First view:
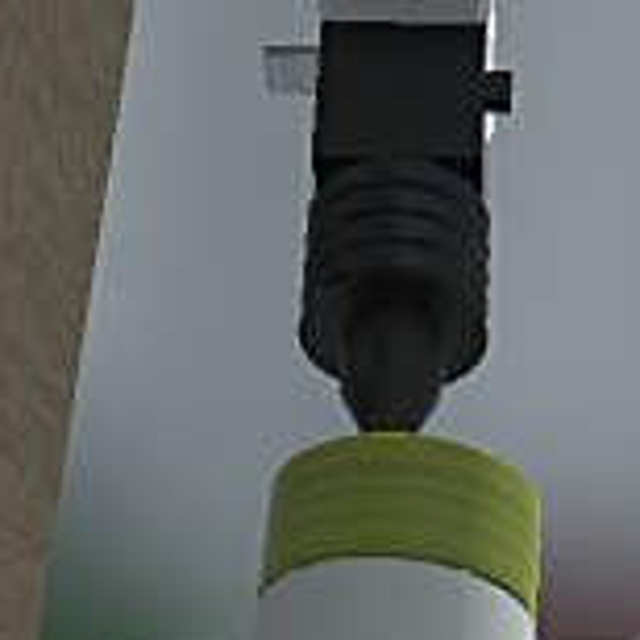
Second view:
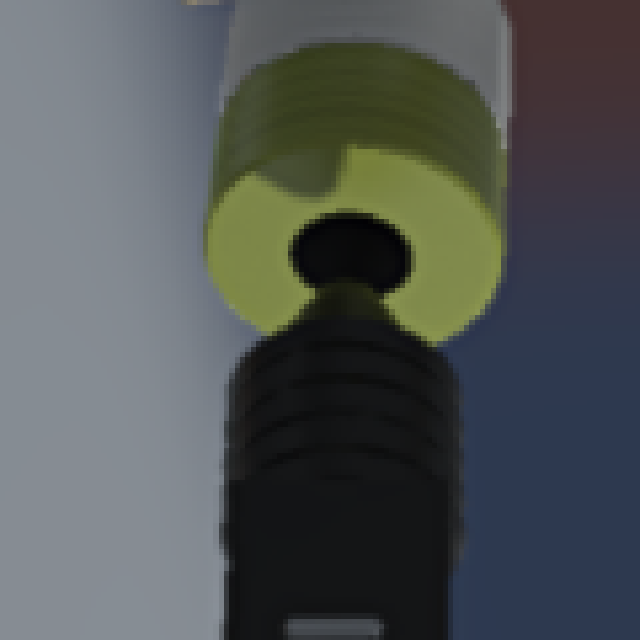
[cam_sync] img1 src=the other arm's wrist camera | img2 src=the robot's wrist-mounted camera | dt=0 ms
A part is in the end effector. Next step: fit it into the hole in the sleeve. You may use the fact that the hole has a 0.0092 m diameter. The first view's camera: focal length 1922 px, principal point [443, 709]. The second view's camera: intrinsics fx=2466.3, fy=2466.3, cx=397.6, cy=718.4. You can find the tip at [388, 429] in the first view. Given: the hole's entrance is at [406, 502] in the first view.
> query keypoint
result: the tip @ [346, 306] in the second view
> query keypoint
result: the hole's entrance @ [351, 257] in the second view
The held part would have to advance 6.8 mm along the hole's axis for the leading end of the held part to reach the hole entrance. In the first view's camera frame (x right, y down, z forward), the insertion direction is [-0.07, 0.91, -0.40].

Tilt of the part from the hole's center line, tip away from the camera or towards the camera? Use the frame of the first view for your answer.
towards

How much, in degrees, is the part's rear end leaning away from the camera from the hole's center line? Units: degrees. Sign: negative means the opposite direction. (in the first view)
3
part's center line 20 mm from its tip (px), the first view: [397, 241]
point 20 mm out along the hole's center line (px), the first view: [424, 298]
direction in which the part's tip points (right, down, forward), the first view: [-0.03, 0.89, -0.46]
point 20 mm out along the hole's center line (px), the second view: [333, 466]
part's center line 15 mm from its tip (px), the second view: [343, 461]
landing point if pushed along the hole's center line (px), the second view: [352, 237]
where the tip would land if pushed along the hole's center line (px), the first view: [381, 501]

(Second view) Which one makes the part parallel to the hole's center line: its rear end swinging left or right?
left

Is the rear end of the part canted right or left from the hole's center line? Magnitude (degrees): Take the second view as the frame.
3° right
